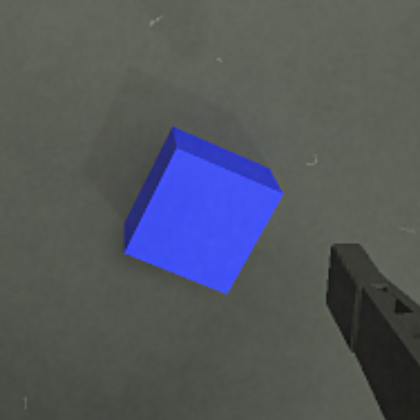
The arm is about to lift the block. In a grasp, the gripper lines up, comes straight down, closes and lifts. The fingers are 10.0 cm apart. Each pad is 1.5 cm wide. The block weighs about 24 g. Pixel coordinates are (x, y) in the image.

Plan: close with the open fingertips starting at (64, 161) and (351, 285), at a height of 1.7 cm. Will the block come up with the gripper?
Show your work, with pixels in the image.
Way in: clear.
The fingers overlap it by 0.4 cm from their tips.
Width at the pads: 3.5 cm
Once gripped, the pads press on it head-on.
Weight: about 24 g
Center of mass: (199, 209), 0.1 cm horizontally from the middle of where it's gripped
The pads can hold that.
Answer: Yes.
